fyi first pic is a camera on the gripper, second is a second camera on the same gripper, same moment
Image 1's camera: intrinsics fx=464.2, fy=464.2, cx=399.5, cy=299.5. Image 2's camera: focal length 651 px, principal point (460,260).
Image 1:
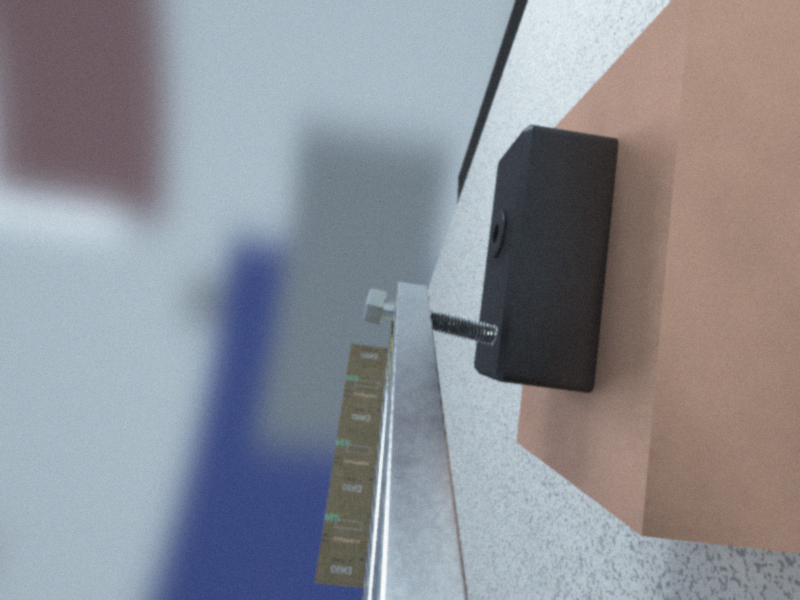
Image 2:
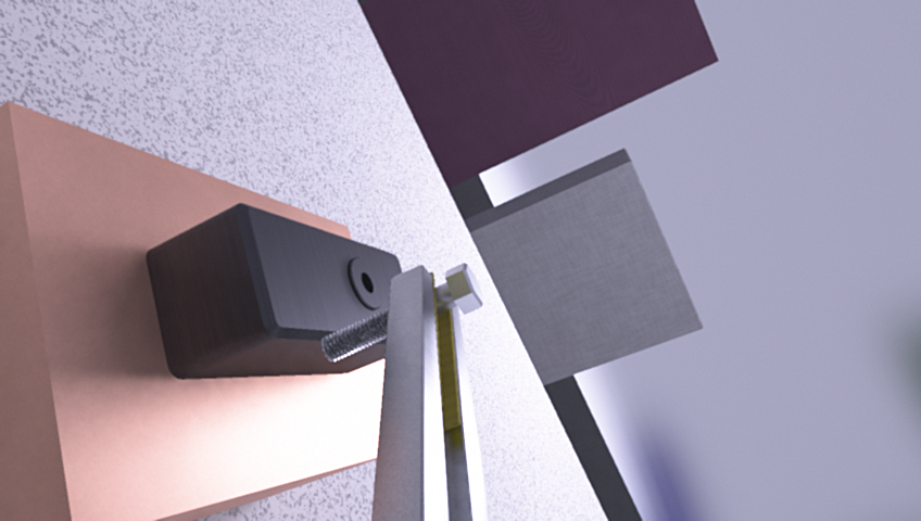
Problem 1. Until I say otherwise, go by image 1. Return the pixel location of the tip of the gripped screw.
(494,335)

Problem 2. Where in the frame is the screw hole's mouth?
(495,233)

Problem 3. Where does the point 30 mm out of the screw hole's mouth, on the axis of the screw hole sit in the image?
(406,220)

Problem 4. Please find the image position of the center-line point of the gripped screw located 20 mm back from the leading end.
(425,319)

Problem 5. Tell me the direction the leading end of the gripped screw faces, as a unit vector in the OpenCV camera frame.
[0.97, 0.23, 0.00]

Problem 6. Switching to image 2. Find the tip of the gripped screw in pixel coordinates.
(327,349)

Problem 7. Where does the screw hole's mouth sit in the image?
(367,282)

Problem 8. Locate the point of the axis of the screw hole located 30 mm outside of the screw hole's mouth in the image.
(460,241)

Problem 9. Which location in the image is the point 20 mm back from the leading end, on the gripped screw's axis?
(405,314)

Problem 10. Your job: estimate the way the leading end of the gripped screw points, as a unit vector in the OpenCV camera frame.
[-0.90, 0.41, 0.17]

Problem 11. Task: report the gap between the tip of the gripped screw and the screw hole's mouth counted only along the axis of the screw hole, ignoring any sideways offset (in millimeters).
2.3 mm

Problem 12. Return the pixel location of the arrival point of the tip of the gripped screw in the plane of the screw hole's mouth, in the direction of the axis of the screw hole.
(319,353)

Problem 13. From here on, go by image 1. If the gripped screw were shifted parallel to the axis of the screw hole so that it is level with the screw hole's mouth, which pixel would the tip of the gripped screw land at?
(502,336)

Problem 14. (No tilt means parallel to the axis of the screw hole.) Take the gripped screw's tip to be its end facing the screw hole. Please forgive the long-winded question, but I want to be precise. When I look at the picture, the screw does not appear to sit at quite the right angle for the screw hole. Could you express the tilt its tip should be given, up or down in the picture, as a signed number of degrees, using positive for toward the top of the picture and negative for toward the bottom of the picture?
+5.5°

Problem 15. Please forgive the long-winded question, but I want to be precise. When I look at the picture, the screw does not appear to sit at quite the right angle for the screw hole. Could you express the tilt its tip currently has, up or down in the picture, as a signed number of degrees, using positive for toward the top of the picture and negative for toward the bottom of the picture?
-5.5°

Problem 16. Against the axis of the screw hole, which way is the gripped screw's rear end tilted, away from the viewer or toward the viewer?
away

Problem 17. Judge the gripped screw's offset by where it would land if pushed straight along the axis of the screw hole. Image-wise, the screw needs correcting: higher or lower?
Higher

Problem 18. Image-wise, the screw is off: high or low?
Low

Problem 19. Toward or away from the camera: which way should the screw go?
Away from the camera
